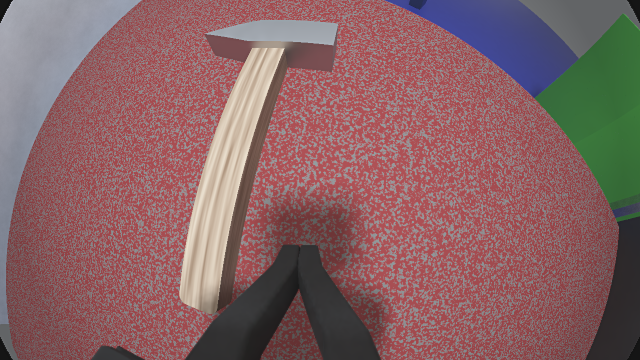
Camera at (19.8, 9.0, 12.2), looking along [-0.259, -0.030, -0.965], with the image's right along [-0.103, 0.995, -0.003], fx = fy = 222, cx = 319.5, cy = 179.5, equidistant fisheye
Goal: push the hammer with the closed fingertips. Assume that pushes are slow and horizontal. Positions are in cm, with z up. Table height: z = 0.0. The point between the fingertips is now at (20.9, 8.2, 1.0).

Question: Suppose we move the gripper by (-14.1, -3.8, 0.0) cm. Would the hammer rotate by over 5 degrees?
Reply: Yes.

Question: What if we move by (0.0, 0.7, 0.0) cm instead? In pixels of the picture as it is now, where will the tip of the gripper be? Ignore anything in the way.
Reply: (315, 260)
